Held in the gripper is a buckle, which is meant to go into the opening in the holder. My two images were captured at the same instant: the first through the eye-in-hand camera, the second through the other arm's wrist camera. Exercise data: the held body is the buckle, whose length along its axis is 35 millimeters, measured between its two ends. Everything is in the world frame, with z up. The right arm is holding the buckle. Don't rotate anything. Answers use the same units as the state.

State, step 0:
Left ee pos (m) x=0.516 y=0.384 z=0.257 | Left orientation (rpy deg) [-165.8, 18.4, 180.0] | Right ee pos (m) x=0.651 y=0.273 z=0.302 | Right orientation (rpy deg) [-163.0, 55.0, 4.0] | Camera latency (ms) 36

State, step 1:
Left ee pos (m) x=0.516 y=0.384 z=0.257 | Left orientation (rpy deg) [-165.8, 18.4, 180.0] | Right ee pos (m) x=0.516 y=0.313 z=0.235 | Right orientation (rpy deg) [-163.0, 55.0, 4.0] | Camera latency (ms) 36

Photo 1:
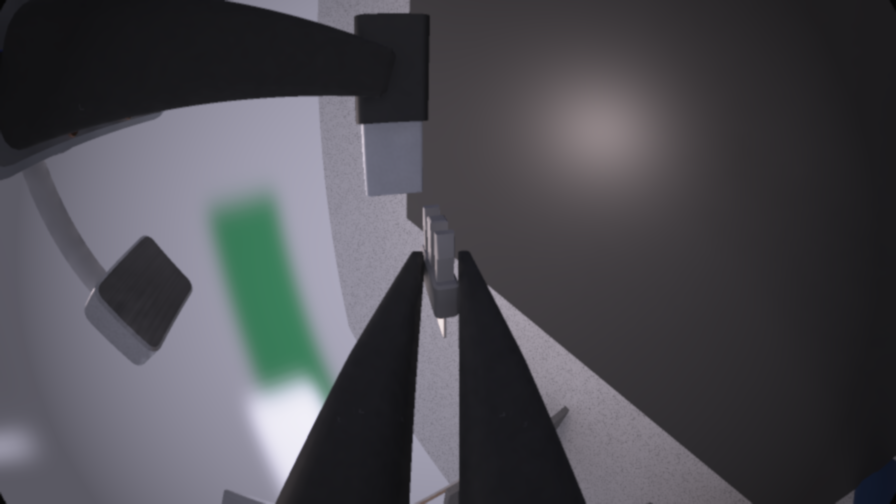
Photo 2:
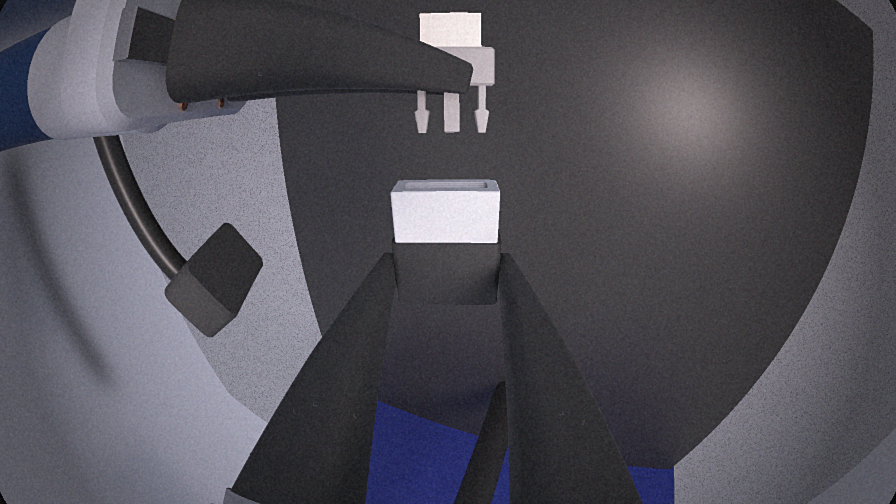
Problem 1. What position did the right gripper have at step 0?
x=0.651 y=0.273 z=0.302

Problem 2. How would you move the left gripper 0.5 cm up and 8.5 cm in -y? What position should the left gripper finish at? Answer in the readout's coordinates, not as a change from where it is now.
x=0.516 y=0.299 z=0.262

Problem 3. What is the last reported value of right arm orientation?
[-163.0, 55.0, 4.0]
